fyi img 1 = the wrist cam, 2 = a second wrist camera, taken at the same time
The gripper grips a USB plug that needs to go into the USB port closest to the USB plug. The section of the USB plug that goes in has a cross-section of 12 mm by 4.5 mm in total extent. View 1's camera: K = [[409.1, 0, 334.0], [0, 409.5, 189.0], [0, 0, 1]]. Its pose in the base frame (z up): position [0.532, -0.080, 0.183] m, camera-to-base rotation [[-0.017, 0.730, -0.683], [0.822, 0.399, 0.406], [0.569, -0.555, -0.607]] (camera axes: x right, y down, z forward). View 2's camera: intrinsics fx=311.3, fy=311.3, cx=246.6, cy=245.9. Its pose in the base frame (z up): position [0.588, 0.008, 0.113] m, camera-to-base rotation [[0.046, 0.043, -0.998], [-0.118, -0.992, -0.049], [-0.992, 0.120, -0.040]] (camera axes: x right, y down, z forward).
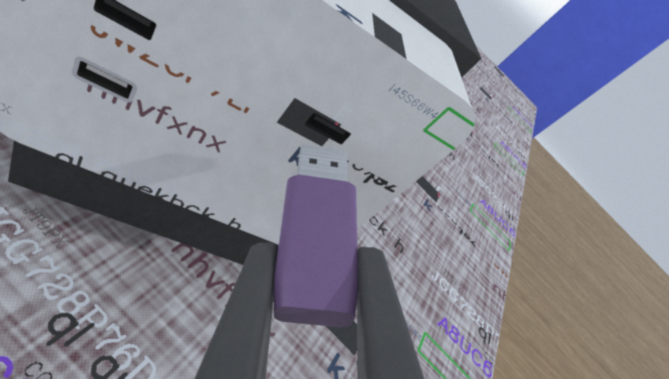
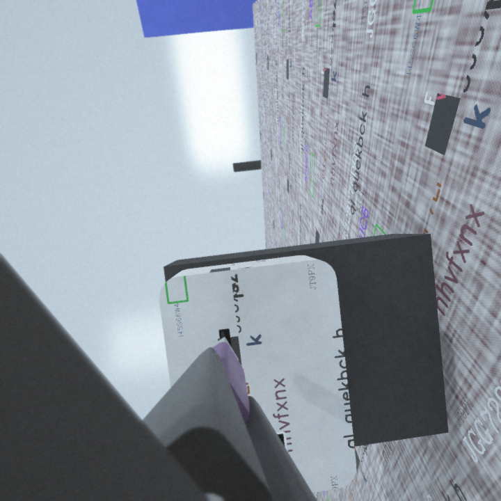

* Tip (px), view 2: [227, 350]
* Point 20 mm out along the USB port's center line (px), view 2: [224, 359]
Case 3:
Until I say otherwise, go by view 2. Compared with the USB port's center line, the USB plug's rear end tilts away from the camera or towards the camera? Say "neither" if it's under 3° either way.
neither
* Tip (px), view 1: [323, 153]
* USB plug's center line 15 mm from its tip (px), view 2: [227, 364]
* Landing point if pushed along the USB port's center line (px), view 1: [324, 130]
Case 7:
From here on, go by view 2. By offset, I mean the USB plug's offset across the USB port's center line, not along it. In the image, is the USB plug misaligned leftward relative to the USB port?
No
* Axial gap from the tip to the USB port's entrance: 9.4 mm
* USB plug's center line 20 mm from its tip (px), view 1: [319, 214]
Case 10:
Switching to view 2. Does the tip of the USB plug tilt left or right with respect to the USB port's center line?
Left
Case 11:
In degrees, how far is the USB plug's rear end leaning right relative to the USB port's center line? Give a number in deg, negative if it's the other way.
2
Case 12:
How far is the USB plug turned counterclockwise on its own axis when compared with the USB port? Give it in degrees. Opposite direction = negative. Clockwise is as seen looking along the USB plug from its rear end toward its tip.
24
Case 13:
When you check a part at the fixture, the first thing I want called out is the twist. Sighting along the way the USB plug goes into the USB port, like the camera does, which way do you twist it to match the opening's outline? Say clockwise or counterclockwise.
clockwise
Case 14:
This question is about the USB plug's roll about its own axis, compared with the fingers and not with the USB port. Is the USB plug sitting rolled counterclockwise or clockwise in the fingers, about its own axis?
Clockwise
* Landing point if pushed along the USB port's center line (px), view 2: [227, 343]
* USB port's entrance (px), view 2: [225, 342]
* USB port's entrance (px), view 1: [328, 129]
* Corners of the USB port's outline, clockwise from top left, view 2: [218, 329], [229, 328], [232, 354], [221, 355]
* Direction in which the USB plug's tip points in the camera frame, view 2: [-0.07, -0.02, 1.00]
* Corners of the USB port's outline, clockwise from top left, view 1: [313, 112], [352, 133], [341, 145], [303, 124]
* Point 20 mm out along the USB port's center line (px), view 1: [325, 181]
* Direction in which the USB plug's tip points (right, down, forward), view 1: [0.02, -0.75, 0.66]
